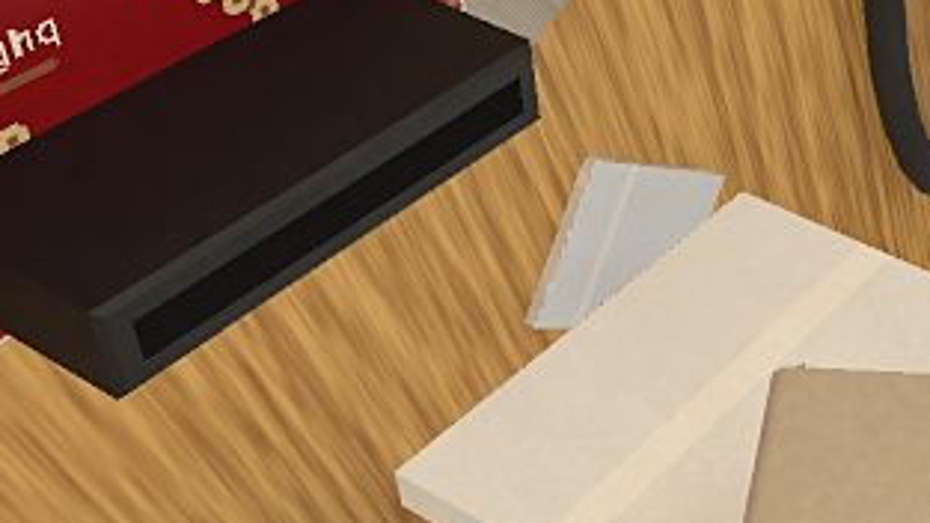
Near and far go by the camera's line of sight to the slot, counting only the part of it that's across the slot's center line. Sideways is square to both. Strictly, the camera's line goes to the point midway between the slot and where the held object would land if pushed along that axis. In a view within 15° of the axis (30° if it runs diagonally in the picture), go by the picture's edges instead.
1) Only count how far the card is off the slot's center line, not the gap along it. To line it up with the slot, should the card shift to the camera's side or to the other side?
the camera's side
